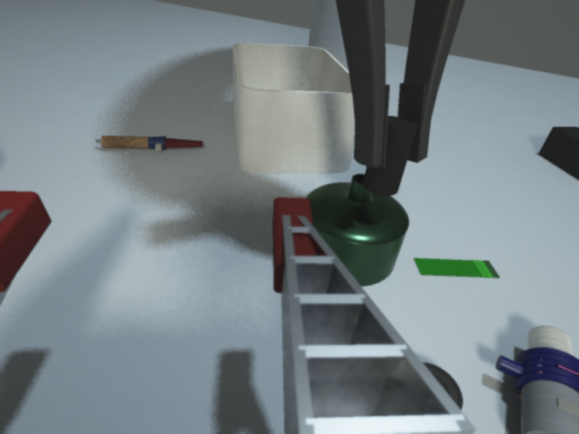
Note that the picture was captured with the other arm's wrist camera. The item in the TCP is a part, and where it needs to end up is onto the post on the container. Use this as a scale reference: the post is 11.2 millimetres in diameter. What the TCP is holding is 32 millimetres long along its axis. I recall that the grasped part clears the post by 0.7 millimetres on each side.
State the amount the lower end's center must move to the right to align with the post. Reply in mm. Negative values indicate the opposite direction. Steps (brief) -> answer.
Lower end at [379, 187], post at [363, 179]
Gap along the axis ≈ 1.0 mm
Pushed straight on, it lands at [379, 189]
Its miss has a component of 18.4 px to the right
Scale that way ≈ 2.1 px/mm
Offset = 18.4 / 2.1 = 8.8 mm
Answer: -8.8
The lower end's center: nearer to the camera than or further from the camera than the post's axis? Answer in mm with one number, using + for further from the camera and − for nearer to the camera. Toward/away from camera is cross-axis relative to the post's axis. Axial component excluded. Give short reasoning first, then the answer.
Lower end at [379, 187], post at [363, 179]
Gap along the axis ≈ 1.0 mm
Pushed straight on, it lands at [379, 189]
Its miss has a component of 6.8 px nearer to the camera
Scale that way ≈ 1.01 px/mm
Offset = 6.8 / 1.01 = 6.7 mm
Answer: -6.7
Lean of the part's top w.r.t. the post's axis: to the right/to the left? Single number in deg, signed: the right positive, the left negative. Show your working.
Lower end at [379, 187]
30 mm back along its center line: [396, 125]
If it were straight, that would be at [396, 127]
The difference has a component of 0.1 px to the right
At about 2.4 px/mm, that's 0.1 / 2.4 = 0.0 mm
Its top leans asin(0.0 / 30) = 0° that way
Answer: 0
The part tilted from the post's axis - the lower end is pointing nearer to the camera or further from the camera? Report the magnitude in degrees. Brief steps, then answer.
Lower end at [379, 187]
30 mm back along its center line: [396, 125]
If it were straight, that would be at [396, 127]
The difference has a component of 2.5 px further from the camera
At about 0.83 px/mm, that's 2.5 / 0.83 = 3.0 mm
Its top leans asin(3.0 / 30) = 6° that way, so its lower end points nearer to the camera
Answer: nearer, 6 degrees
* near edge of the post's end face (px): [361, 184]
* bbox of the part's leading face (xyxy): [362, 180, 397, 196]
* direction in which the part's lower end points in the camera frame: [-0.11, 0.85, 0.51]
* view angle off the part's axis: 66 degrees
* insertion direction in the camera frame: [-0.08, 0.80, 0.59]
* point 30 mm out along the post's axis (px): [376, 120]
